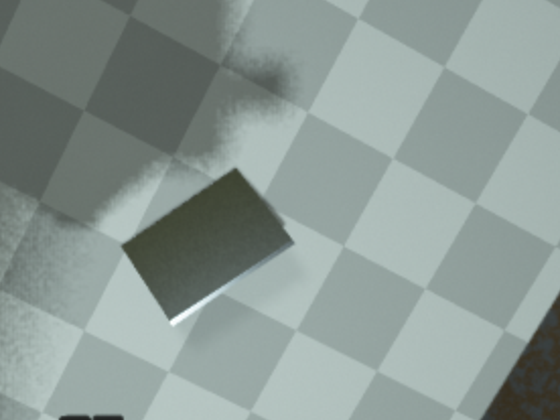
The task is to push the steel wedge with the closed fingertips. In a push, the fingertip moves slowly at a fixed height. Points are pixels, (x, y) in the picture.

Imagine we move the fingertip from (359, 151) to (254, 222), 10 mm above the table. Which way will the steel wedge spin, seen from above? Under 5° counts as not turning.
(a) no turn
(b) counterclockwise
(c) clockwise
a
